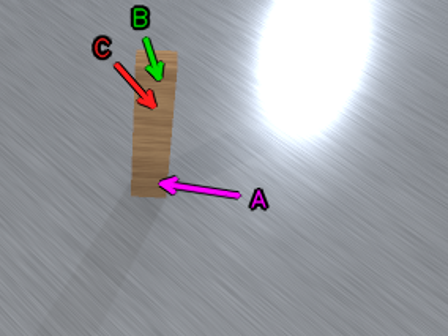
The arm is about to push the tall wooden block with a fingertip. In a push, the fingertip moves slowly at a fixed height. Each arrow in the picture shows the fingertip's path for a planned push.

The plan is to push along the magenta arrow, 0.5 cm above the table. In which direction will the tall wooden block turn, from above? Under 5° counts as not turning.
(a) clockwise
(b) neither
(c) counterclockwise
b
